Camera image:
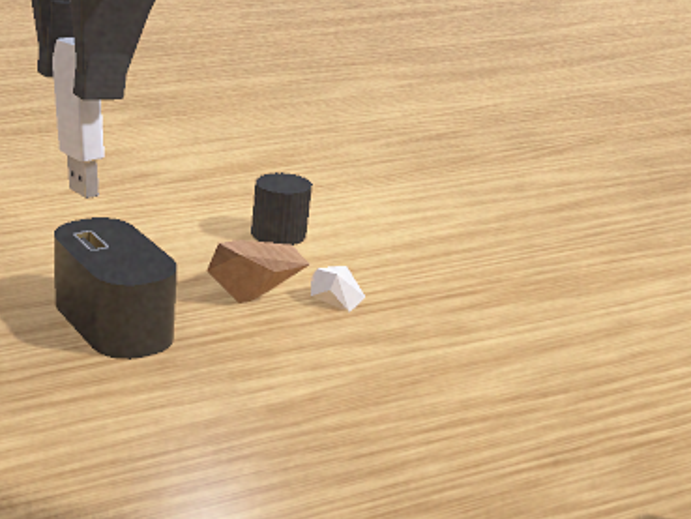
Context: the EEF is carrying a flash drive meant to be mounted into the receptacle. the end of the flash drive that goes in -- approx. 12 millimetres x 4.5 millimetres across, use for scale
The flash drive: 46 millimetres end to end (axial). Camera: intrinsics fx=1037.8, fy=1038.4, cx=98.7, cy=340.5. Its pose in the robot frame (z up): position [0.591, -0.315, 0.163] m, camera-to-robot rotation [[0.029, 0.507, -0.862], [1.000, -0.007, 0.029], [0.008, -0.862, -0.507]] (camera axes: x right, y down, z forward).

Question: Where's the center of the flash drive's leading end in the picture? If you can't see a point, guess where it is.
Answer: (84, 192)
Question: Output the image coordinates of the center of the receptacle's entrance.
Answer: (90, 240)
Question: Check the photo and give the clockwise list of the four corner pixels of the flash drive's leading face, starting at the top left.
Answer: (69, 189), (82, 186), (99, 196), (86, 199)
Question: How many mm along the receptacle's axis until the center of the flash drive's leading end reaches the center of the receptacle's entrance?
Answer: 15.3 mm
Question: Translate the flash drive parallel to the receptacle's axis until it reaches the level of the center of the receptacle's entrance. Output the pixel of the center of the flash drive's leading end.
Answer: (84, 237)
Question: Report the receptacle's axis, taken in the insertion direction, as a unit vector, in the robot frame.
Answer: [0.00, 0.00, -1.00]
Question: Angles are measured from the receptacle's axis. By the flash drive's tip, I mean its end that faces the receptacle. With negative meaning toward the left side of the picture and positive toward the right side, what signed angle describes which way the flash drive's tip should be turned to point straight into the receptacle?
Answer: -4°
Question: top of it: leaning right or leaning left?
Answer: left
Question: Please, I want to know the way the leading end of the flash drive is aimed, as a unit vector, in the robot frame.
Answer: [0.07, 0.07, -1.00]
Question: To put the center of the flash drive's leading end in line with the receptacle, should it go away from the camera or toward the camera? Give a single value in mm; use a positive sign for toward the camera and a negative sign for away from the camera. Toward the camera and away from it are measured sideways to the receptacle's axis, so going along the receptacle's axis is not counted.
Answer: +1.9
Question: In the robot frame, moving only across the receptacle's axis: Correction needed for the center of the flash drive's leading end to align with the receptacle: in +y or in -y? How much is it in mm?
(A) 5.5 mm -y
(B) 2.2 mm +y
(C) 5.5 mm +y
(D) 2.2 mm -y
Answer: B
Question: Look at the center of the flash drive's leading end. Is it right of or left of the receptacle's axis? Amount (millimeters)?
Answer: left, 2.2 mm
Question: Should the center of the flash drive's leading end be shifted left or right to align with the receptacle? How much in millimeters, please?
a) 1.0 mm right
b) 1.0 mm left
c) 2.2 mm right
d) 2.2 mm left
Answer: c
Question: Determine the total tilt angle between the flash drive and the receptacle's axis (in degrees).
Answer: 6°
